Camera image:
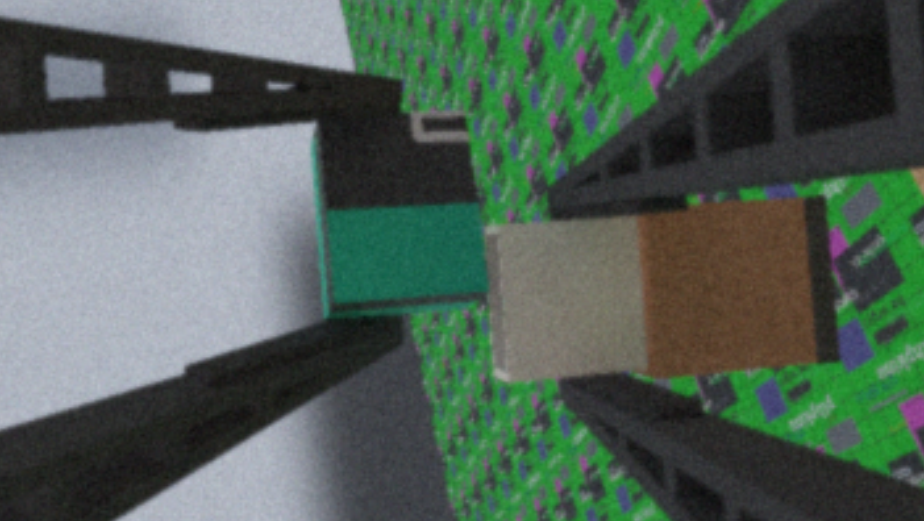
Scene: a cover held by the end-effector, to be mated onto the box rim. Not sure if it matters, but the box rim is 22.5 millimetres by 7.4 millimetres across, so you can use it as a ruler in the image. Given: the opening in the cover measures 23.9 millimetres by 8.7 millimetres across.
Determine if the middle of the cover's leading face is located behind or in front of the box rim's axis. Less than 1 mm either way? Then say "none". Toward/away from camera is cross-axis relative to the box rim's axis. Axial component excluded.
behind

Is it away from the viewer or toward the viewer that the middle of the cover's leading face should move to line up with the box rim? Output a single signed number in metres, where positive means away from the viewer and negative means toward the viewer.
-0.010

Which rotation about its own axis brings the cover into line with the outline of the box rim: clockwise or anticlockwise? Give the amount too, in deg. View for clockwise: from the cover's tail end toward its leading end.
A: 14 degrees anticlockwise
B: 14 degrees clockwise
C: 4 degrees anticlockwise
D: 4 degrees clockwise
B

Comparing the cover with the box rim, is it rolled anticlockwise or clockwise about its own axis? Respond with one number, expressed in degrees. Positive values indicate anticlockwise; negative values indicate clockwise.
14

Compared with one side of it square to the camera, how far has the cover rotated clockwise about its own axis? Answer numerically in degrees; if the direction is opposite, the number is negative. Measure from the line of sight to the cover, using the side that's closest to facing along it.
-16

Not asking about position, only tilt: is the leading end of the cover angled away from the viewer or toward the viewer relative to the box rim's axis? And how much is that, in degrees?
0 degrees

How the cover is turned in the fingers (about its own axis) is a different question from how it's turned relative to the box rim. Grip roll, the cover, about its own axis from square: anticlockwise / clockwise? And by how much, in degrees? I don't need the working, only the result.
anticlockwise, 27 degrees

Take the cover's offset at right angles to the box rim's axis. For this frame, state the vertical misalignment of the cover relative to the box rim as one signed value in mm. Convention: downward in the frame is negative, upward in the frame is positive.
+14 mm

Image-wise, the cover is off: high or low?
High

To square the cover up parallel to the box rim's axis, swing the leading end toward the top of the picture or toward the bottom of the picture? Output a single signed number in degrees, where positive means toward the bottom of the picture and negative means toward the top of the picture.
0
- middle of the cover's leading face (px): (467, 210)
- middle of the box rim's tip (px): (496, 301)
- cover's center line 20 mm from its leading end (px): (341, 217)
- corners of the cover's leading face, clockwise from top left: (466, 110), (491, 291), (468, 308), (446, 141)
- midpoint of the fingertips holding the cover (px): (388, 212)
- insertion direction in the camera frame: [0.97, -0.05, 0.22]
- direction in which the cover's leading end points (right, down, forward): [0.97, -0.05, 0.22]
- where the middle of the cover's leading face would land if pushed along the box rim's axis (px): (471, 210)
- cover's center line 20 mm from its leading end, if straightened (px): (341, 217)
